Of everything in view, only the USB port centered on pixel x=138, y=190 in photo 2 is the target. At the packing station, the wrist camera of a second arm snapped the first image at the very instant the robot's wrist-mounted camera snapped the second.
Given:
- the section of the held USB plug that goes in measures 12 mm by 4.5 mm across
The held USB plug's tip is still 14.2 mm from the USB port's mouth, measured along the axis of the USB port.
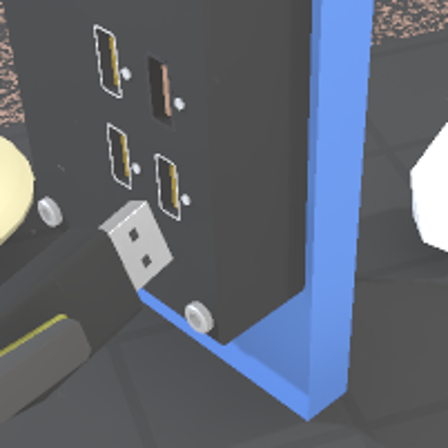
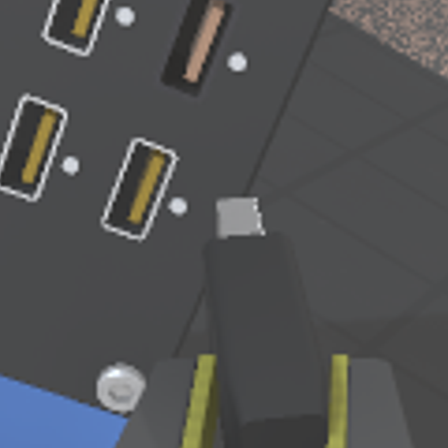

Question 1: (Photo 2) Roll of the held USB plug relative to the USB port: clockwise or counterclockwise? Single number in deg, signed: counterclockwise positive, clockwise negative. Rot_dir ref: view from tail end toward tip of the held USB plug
+24
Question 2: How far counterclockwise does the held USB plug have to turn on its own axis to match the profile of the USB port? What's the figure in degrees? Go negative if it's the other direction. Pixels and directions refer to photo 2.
-24
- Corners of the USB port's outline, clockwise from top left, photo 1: [156, 154], [174, 165], [178, 219], [161, 208]
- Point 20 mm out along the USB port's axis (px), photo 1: [86, 237]
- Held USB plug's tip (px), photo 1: [152, 229]
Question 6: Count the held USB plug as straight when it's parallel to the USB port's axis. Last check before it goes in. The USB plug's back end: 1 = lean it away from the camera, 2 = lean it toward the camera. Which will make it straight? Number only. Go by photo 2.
2
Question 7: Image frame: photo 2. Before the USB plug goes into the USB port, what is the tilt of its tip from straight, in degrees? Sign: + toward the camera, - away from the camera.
+3°
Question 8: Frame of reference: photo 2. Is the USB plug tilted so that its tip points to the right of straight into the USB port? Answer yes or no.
no
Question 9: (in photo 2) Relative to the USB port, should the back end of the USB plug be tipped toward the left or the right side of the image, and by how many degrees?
Toward the left side, 10 degrees
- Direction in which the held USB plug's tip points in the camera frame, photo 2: [-0.18, -0.59, 0.79]
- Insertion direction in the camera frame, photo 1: [0.74, -0.53, 0.41]
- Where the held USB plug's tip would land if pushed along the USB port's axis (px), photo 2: [244, 190]
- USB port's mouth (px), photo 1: [167, 187]
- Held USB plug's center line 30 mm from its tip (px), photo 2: [268, 392]
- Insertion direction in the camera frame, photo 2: [-0.03, -0.53, 0.85]
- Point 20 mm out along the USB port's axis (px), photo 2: [120, 263]
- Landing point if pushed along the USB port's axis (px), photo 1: [211, 192]
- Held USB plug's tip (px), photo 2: [238, 241]
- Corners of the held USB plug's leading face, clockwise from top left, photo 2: [216, 198], [255, 195], [259, 282], [222, 285]
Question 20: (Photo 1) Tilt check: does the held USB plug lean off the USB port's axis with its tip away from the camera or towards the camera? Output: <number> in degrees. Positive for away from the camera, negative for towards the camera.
+7
